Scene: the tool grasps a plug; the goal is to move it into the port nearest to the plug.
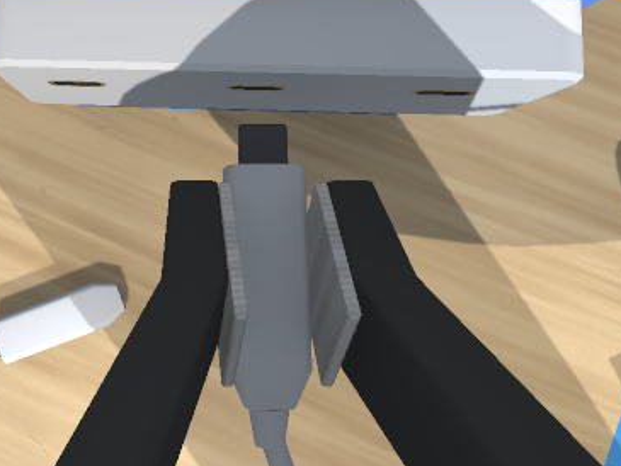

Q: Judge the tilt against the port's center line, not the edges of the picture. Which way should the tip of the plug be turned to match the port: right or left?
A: Right
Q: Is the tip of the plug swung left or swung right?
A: It's swung left.
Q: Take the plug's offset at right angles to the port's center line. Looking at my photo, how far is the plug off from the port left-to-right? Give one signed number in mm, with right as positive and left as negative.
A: +1 mm
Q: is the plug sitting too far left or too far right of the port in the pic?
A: too far right
